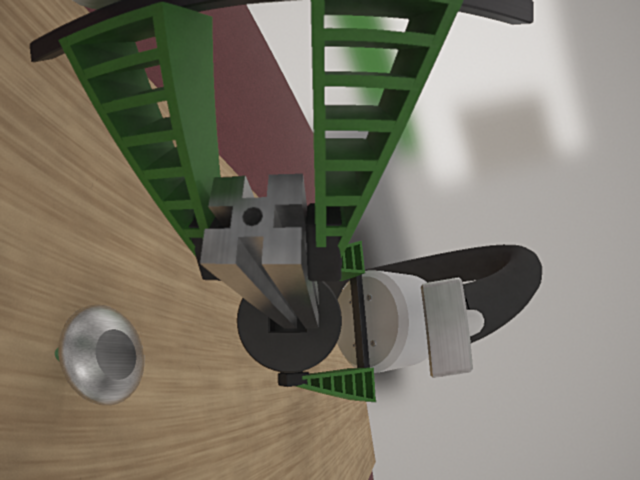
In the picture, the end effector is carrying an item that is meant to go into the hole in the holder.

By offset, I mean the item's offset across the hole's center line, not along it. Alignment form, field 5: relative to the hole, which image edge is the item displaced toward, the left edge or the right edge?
Right edge
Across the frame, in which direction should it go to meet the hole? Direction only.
left
